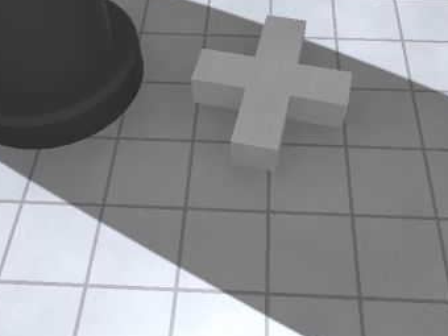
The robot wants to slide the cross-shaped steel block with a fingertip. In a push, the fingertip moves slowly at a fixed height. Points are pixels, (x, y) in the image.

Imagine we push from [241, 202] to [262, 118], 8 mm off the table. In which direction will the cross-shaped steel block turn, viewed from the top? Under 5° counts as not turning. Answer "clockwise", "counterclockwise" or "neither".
neither
